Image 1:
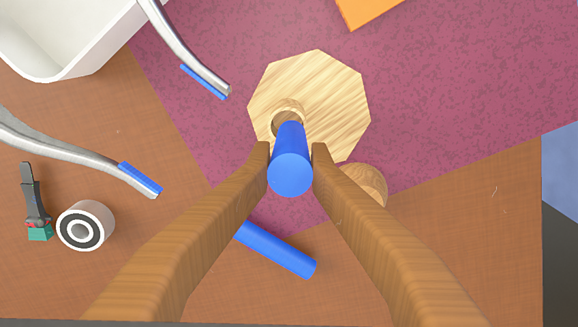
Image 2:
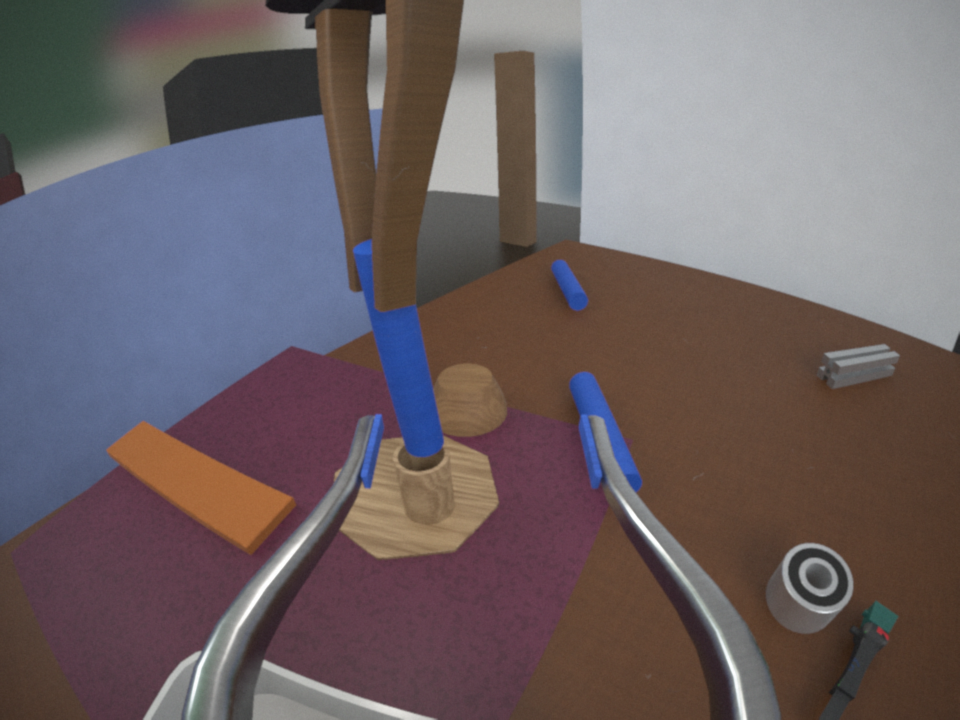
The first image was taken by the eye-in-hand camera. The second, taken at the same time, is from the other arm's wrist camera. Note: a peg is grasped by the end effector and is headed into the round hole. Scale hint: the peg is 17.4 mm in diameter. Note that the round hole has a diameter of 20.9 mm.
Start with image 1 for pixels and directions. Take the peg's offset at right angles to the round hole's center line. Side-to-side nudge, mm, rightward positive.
-3 mm
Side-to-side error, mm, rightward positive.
3 mm
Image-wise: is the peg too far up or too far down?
Too far down
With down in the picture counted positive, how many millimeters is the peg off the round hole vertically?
4 mm
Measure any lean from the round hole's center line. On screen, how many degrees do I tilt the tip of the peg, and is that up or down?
5.1°, up
